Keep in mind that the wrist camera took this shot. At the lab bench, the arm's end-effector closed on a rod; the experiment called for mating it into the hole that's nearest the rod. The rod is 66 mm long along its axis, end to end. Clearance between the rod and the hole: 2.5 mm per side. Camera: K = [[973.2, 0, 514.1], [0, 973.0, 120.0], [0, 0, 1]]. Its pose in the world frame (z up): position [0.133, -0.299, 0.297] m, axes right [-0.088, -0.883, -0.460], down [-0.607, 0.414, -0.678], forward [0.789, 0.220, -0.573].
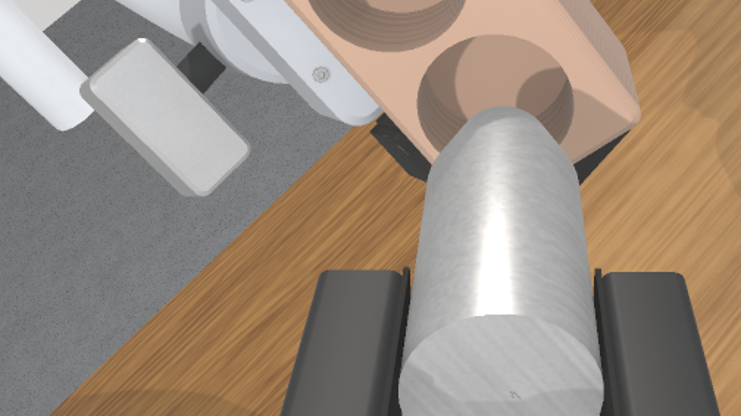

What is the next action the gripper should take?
It's lined up and straight, so slide it straight in.
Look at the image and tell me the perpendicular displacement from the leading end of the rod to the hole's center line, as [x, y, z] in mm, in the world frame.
[0.3, 1.0, 1.8]
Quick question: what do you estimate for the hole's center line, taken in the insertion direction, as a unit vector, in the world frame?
[0.98, 0.00, -0.18]
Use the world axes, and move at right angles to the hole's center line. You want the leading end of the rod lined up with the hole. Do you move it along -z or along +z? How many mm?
1.8 mm +z
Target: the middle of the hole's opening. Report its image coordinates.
(495, 106)
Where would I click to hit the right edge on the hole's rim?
(573, 108)
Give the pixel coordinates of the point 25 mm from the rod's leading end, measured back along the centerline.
(502, 220)
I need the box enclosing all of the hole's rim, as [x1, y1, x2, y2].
[416, 34, 573, 174]
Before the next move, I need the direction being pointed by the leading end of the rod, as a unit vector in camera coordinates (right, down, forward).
[-0.01, -0.47, 0.88]
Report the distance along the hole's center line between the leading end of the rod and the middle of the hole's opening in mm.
14.7 mm
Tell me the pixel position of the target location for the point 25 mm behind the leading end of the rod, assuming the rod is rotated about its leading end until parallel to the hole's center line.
(502, 220)
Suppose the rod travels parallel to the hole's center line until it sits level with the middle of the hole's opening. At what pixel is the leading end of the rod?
(503, 111)
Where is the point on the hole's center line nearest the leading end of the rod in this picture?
(494, 142)
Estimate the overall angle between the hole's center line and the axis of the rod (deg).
0.3
